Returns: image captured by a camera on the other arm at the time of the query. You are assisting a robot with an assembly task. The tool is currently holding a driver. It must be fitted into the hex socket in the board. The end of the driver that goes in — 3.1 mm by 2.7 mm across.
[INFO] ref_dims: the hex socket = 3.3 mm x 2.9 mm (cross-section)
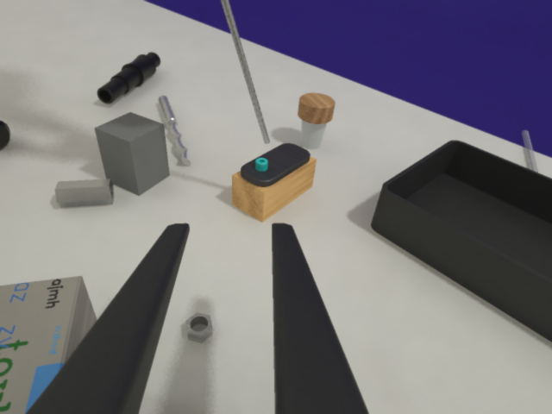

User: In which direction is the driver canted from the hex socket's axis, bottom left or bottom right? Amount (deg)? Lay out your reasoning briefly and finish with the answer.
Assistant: Bottom at (267, 142)
50 mm back along its center line: (238, 45)
If it were straight, that would be at (274, 42)
The difference has a component of 35.8 px left
At about 2.27 px/mm, that's 35.8 / 2.27 = 15.8 mm
Its top leans asin(15.8 / 50) = 18° that way, so its bottom points right
Answer: right, 18°

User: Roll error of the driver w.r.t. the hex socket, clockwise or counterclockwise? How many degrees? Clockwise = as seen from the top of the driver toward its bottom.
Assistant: Unclear from this view: probably between 38° clockwise and 39° counterclockwise. A closer look or another angle would help.

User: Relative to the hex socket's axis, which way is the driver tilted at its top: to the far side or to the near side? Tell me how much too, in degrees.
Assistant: 0°

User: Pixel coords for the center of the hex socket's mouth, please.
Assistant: (261, 160)

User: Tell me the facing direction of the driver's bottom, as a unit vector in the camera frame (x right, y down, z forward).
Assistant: [0.24, 0.77, 0.59]

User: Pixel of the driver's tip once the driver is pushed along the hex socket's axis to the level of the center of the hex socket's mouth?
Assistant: (266, 160)

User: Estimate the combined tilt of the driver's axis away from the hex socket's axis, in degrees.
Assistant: 18°
